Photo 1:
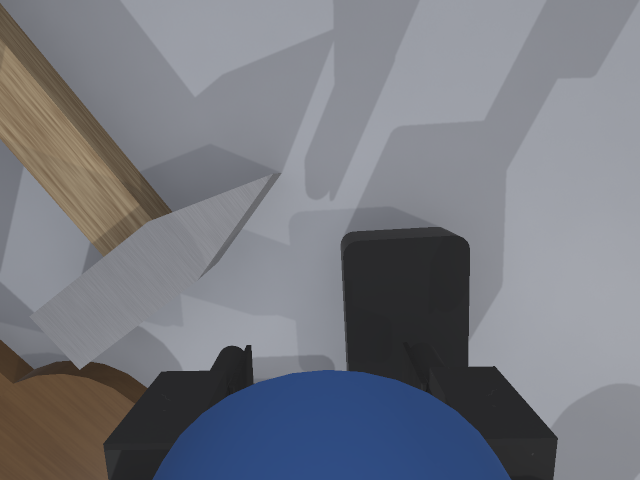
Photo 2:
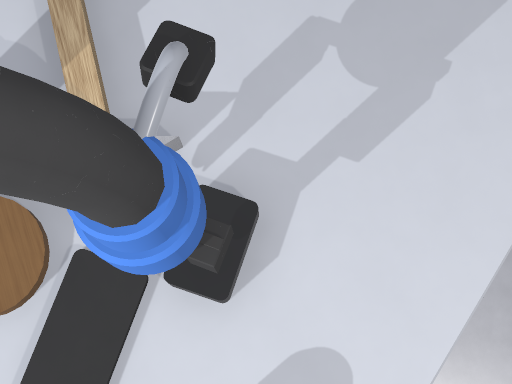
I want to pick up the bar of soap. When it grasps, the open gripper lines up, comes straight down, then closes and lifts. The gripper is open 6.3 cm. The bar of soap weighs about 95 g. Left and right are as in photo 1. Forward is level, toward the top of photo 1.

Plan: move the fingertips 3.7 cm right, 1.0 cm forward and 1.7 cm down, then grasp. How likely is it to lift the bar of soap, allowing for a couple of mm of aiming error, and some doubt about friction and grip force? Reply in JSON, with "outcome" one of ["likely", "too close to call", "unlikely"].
{"outcome": "too close to call"}

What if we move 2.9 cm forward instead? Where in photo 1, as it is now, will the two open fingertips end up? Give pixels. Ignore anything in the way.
[250, 304] and [404, 302]

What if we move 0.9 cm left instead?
[230, 369] and [379, 367]

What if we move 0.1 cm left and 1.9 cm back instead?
[251, 408] and [397, 406]

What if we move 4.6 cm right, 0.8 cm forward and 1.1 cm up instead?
[364, 365] and [526, 362]

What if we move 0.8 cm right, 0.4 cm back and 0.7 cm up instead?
[269, 388] and [424, 386]

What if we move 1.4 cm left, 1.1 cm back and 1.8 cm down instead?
[230, 371] and [362, 369]
